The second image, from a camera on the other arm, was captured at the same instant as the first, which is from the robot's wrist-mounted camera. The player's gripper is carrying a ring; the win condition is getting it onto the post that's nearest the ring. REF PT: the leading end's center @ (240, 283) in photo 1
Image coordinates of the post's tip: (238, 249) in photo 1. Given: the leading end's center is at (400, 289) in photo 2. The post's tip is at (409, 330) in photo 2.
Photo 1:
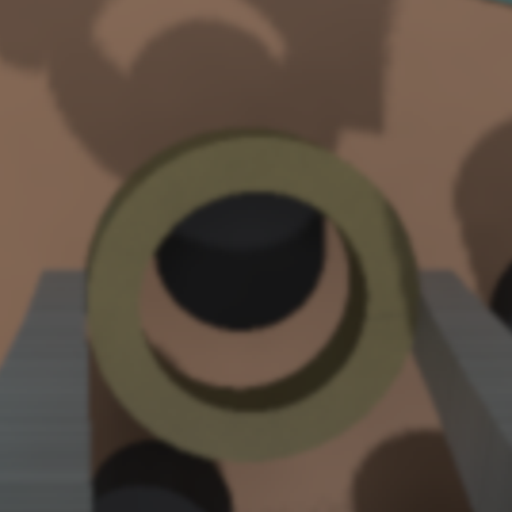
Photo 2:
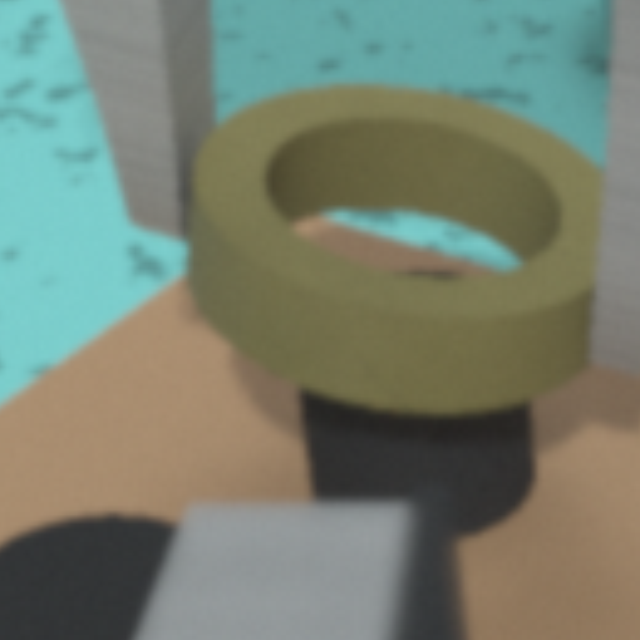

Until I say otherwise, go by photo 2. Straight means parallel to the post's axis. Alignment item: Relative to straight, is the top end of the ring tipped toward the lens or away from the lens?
The top end is tipped 2.6° toward the lens.

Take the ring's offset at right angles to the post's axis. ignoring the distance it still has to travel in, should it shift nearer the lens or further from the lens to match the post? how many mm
further from the lens, 3.0 mm

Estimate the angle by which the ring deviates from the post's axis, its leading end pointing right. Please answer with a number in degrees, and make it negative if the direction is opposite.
-11.7

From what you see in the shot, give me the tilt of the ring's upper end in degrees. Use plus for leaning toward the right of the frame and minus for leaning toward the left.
11.7°
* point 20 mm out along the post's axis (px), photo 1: (229, 288)
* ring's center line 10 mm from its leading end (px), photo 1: (252, 301)
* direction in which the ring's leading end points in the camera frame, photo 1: [-0.03, -0.21, 0.98]
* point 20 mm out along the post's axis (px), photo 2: (393, 155)
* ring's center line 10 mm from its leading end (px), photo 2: (413, 203)
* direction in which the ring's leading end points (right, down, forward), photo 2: [-0.21, 0.77, 0.60]
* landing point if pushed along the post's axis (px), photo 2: (406, 346)
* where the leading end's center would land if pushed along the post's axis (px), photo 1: (243, 270)

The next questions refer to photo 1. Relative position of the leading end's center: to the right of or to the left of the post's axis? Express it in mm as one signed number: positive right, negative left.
0.8
